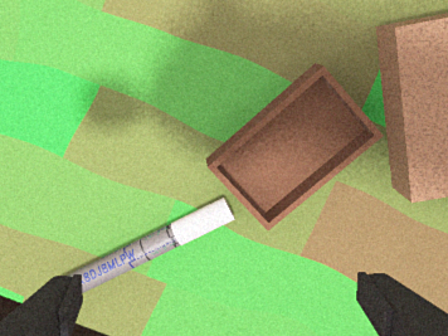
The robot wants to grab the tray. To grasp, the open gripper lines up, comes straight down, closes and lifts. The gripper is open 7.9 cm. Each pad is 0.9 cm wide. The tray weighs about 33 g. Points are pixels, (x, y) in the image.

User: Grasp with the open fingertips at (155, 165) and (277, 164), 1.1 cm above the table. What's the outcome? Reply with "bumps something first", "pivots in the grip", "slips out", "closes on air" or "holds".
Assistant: holds
